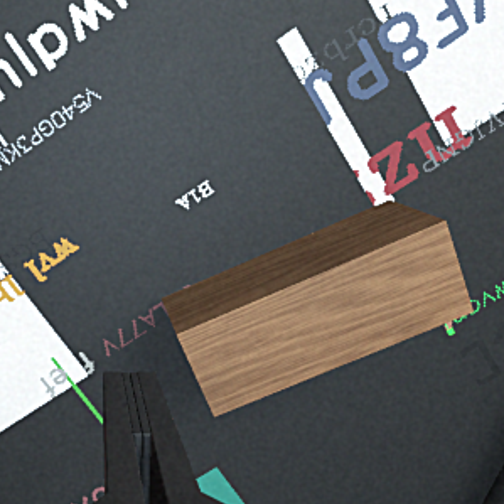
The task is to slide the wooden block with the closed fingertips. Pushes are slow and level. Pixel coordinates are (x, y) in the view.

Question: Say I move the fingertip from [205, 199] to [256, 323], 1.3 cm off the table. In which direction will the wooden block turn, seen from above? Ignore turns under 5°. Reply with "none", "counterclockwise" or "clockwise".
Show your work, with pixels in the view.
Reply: In the view, it goes mostly down.
The center of mass is at [304, 304]. Projected to the push's height, it's at [300, 300].
The push's line passes left of the center of mass.
Pushing down, left of the center of mass, turns it counterclockwise.
Answer: counterclockwise
